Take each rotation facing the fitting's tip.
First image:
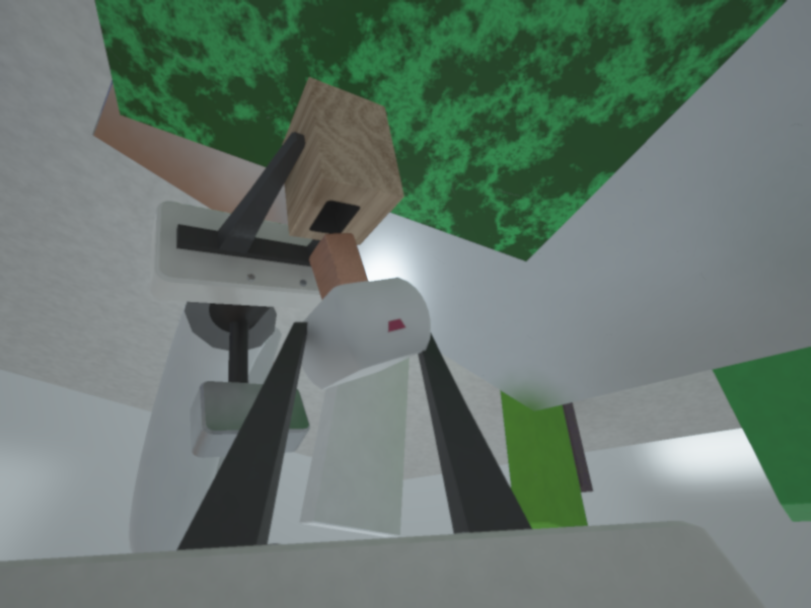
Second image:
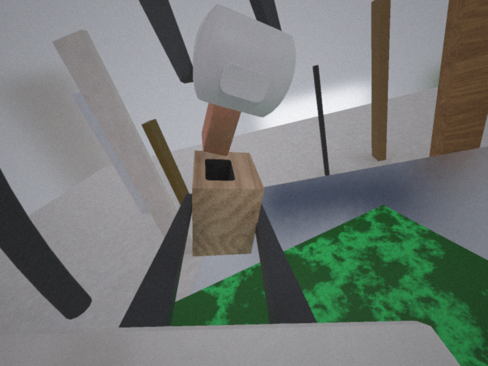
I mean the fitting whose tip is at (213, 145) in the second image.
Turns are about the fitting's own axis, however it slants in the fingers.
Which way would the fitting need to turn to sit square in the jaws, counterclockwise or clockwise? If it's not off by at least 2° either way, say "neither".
clockwise

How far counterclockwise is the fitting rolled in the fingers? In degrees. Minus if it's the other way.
23
